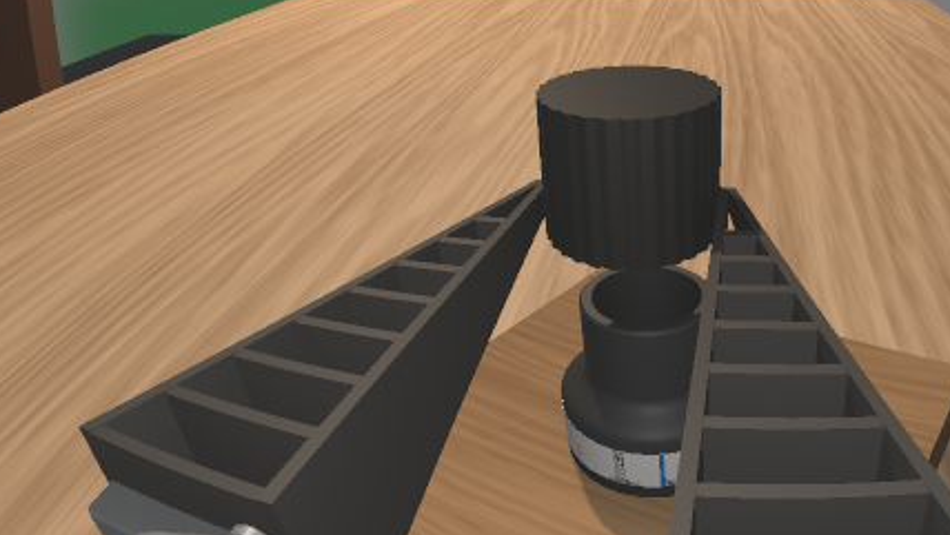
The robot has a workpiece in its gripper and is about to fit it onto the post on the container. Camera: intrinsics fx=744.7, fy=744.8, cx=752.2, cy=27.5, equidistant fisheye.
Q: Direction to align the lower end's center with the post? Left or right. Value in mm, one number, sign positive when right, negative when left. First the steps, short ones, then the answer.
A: Lower end at (633, 227), post at (646, 294)
Gap along the axis ≈ 20.4 mm
Pushed straight on, it lands at (637, 307)
Its miss has a component of 9.7 px left
Scale that way ≈ 4.46 px/mm
Offset = 9.7 / 4.46 = 2.2 mm
Answer: 2.2

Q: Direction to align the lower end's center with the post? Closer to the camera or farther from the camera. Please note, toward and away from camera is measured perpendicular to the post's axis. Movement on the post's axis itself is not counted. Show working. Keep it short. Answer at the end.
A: Lower end at (633, 227), post at (646, 294)
Gap along the axis ≈ 20.4 mm
Pushed straight on, it lands at (637, 307)
Its miss has a component of 12.2 px closer to the camera
Scale that way ≈ 2.4 px/mm
Offset = 12.2 / 2.4 = 5.1 mm
Answer: Farther

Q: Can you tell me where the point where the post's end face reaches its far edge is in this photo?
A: (644, 262)

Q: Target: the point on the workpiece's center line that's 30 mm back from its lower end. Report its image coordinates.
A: (628, 90)

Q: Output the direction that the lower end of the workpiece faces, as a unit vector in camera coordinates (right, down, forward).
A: [-0.02, 0.98, 0.21]

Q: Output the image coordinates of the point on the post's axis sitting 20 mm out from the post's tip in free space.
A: (643, 217)

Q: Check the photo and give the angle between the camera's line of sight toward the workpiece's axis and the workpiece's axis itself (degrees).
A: 63°

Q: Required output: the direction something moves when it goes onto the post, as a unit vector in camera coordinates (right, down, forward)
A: [-0.02, 0.98, 0.21]
